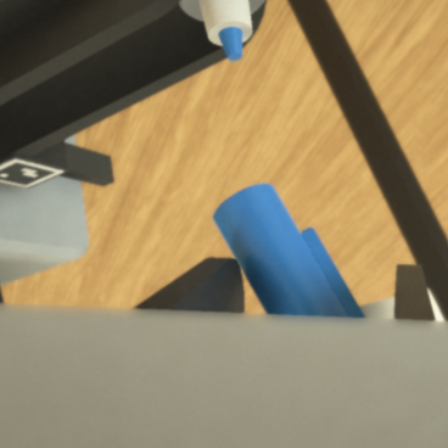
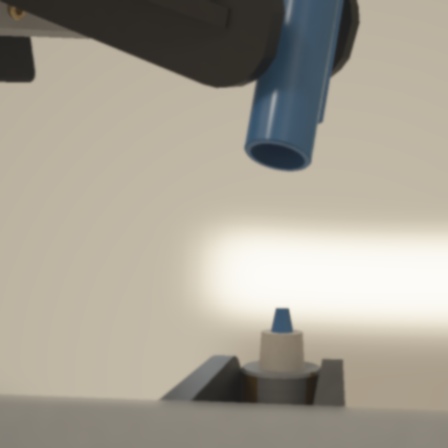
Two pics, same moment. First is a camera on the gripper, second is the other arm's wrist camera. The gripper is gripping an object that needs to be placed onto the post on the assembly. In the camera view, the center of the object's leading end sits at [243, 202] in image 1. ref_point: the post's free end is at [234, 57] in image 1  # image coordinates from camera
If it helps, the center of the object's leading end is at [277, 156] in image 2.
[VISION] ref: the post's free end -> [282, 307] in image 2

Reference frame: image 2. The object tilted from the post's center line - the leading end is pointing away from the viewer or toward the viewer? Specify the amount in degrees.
toward, 16°

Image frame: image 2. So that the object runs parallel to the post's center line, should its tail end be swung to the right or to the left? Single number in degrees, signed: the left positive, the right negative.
9

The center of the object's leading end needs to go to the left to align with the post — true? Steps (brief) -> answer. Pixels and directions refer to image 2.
Leading end at [277, 156], post at [282, 307]
Gap along the axis ≈ 28.3 mm
Pushed straight on, it lands at [275, 309]
Its miss has a component of 6.5 px to the left
Scale that way ≈ 5.03 px/mm
Offset = 6.5 / 5.03 = 1.3 mm
Answer: no

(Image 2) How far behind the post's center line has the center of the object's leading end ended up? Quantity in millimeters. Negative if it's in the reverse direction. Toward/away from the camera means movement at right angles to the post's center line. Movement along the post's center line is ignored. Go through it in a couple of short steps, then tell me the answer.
Image 2: leading end at [277, 156], post at [282, 307]
Image 1: leading end at [243, 202], post at [234, 57]
Let g be the gap along the axis, d the offset away from image 2's camera, and s the offset to the right in image 2
s ≈ -1.3 mm
In image 2 it looks 27.8 mm out along the axis: 0.99 g + 0.1 d = 27.8
In image 1 it looks -3.6 mm across the axis (right is positive): 0.79 d + 0.61 s = -3.6
Solving: g = 28.4 mm, d = -3.6 mm
Answer: -3.6
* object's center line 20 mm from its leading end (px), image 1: [295, 294]
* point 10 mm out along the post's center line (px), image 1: [244, 105]
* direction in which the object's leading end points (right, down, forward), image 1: [-0.50, -0.85, 0.15]
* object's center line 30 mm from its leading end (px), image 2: [304, 4]
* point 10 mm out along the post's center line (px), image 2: [283, 257]
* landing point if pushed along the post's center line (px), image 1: [216, 62]

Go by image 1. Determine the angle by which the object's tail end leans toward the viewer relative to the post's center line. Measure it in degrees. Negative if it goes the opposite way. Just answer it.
3

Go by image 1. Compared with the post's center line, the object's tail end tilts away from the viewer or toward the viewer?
toward
